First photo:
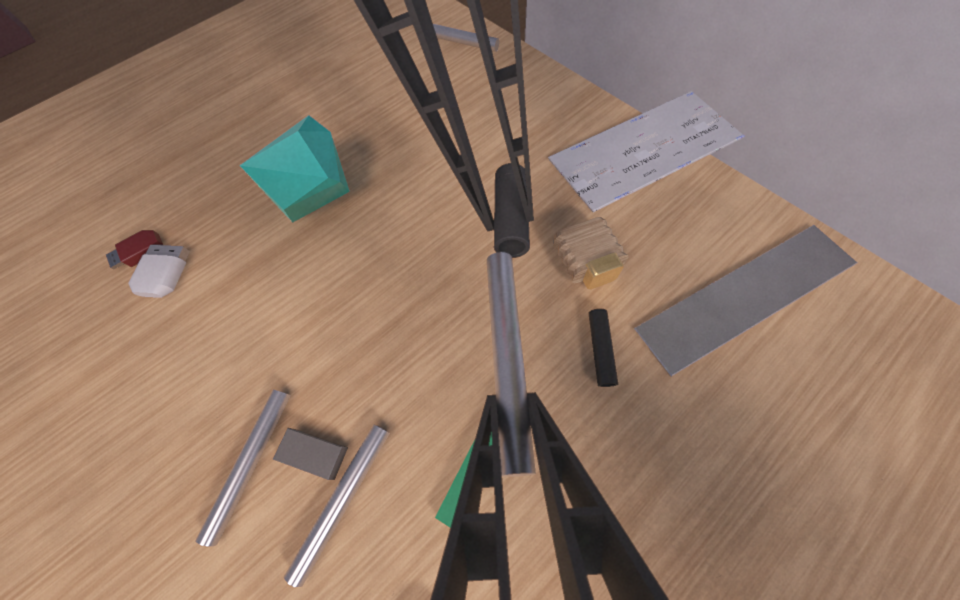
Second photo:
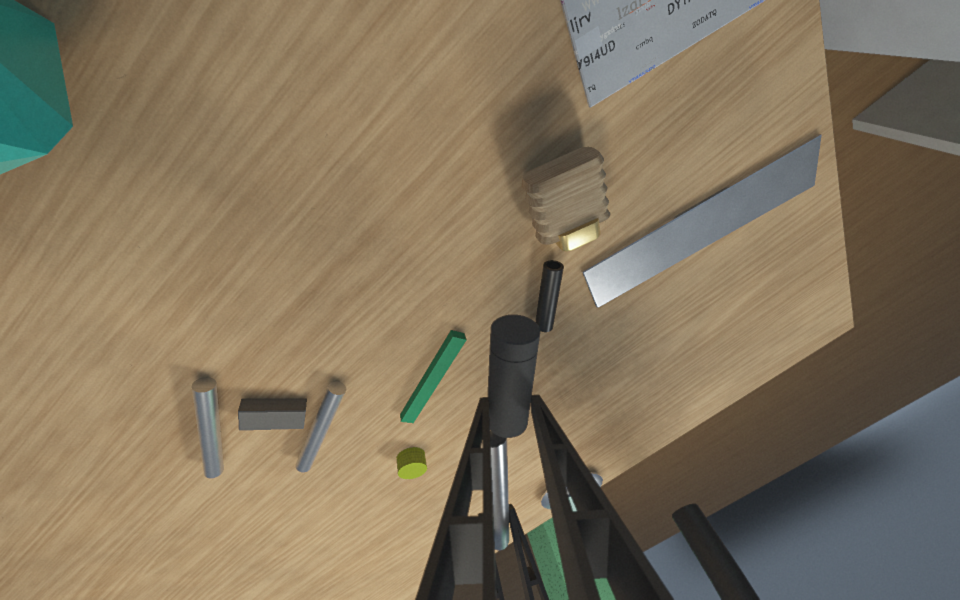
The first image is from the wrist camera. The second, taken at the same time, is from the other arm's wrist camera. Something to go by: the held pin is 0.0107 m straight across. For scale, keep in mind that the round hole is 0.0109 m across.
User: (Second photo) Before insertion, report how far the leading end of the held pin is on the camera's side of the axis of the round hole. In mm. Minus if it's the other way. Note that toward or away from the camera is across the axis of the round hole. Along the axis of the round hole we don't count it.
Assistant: +2.0

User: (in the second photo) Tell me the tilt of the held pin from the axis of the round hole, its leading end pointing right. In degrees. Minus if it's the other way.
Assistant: -4.2

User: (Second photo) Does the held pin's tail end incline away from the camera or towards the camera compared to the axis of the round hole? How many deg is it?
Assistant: Away, 1.7 degrees
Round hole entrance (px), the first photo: [511, 248]
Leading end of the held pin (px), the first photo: [499, 259]
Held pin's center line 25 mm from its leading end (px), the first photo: [504, 314]
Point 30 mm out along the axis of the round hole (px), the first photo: [512, 312]
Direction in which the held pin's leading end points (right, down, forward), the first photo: [-0.05, -0.88, 0.48]
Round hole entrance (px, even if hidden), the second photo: [506, 421]
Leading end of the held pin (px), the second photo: [492, 435]
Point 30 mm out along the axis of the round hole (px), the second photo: [502, 470]
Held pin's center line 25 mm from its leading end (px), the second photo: [494, 473]
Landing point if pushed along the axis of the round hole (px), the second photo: [493, 424]
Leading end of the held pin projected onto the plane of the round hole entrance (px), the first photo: [499, 248]
